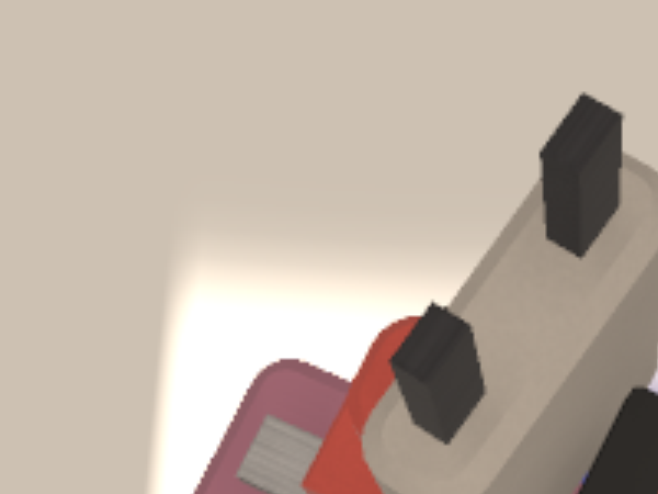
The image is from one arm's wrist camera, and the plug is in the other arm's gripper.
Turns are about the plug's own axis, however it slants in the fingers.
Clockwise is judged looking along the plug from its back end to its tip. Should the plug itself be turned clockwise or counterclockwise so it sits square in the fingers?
Clockwise
